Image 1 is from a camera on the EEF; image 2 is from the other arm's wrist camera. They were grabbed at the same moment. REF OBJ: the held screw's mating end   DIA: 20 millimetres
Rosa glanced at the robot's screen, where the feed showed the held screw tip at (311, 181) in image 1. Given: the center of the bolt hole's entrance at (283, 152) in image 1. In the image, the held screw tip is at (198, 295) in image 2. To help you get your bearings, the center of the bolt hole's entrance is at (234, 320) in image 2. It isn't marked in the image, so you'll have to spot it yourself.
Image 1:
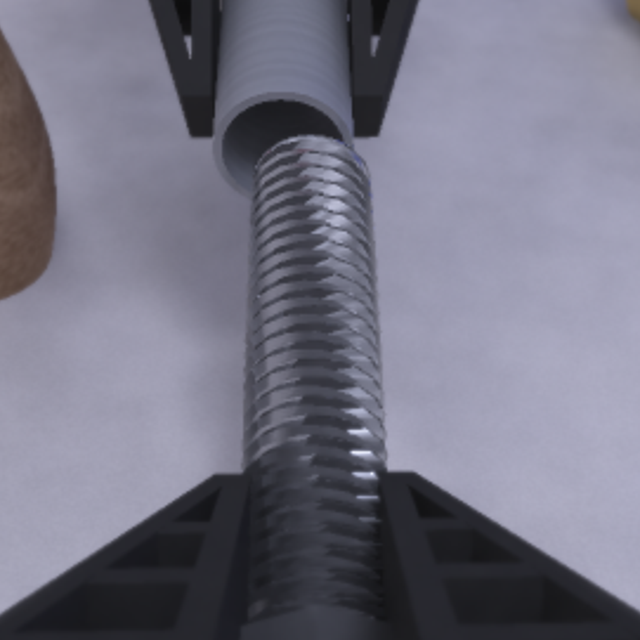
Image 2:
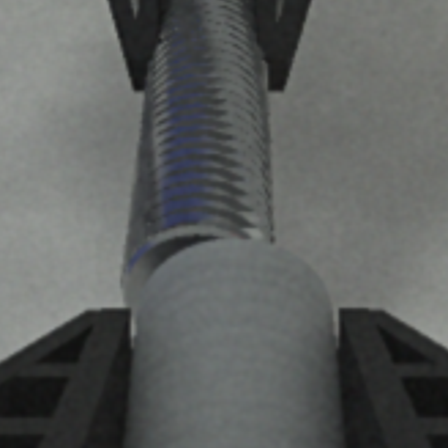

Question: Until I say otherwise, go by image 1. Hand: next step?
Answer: Shift the held screw 4.5 mm to the left and 0.8 mm toward the viewer. Then slide it straight in.

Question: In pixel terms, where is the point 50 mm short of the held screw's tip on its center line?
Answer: (314, 426)

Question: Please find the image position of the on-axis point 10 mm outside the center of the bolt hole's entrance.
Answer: (283, 193)

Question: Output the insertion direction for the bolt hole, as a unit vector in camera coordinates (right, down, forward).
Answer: [-0.03, -0.84, 0.54]

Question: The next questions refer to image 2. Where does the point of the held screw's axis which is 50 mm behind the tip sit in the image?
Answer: (206, 104)

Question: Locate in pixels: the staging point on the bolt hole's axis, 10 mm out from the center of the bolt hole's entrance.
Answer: (234, 271)

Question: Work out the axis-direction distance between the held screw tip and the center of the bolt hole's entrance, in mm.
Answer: 6.1 mm

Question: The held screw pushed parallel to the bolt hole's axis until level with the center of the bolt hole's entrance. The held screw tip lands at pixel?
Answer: (197, 325)

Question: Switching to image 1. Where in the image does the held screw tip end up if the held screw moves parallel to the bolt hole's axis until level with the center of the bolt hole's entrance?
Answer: (310, 156)

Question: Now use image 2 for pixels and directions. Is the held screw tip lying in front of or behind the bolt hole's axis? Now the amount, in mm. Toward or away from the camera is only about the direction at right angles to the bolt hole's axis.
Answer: behind, 1.0 mm

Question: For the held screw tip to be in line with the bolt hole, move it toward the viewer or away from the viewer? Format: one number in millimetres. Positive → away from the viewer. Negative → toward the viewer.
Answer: -1.0
